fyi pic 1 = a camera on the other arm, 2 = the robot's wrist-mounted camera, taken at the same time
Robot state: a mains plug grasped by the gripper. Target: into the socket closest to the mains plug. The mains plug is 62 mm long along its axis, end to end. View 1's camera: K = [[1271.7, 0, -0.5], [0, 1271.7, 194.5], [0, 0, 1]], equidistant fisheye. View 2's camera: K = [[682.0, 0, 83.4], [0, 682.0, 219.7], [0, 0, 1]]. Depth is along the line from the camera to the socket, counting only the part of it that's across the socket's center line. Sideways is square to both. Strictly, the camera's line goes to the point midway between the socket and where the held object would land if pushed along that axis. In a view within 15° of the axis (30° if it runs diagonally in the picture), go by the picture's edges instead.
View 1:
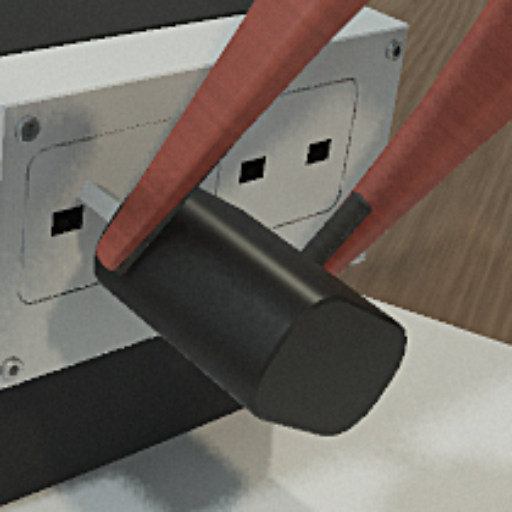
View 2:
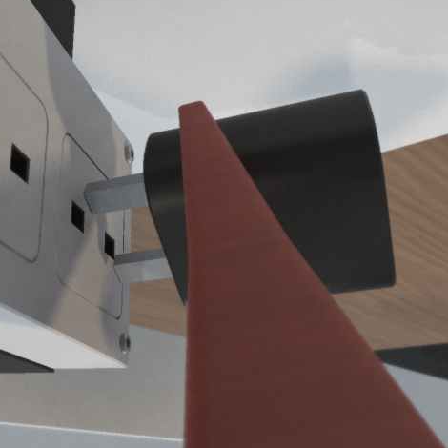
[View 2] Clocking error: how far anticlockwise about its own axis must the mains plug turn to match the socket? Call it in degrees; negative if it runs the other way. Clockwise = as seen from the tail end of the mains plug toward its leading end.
+32
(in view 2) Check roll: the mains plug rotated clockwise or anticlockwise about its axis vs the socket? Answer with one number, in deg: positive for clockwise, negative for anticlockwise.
+32
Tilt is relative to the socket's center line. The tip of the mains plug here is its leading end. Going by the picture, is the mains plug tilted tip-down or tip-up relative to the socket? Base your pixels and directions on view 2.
tip-down
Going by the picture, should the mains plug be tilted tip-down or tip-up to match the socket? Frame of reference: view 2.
tip-up
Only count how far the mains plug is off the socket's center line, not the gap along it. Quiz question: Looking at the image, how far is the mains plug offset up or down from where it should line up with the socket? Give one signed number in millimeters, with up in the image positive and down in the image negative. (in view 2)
-1.0 mm
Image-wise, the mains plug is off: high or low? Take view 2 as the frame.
Low
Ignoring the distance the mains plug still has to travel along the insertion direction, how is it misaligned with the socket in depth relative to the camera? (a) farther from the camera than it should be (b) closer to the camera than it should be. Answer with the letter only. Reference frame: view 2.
b
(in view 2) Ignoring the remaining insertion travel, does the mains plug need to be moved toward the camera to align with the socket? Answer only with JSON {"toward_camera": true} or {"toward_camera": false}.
{"toward_camera": false}
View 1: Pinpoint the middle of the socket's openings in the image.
x=110, y=208
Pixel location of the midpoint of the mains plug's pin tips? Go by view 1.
x=123, y=206
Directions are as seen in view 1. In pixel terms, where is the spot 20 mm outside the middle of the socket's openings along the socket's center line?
x=172, y=250
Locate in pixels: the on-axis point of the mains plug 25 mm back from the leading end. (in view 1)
x=202, y=267
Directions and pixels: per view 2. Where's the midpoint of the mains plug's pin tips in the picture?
x=102, y=235
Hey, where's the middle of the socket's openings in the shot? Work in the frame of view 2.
x=94, y=232
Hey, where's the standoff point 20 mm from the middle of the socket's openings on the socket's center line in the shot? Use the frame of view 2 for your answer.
x=175, y=225
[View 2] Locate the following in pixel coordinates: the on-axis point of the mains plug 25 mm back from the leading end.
x=206, y=219
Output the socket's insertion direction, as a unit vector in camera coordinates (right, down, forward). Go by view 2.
[-0.93, 0.09, 0.36]
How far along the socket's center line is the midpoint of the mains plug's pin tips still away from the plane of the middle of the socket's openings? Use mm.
2.6 mm
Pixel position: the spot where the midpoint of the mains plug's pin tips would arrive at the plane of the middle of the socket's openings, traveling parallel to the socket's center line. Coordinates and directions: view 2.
x=92, y=236
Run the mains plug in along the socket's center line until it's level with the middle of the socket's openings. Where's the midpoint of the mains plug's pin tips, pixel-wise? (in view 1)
x=115, y=201
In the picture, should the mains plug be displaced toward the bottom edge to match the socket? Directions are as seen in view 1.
Yes
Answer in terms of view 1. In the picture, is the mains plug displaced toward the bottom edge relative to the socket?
No
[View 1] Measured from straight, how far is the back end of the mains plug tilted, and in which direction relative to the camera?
3°, away from the camera
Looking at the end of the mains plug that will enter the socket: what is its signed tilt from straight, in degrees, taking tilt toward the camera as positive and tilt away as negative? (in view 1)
3°
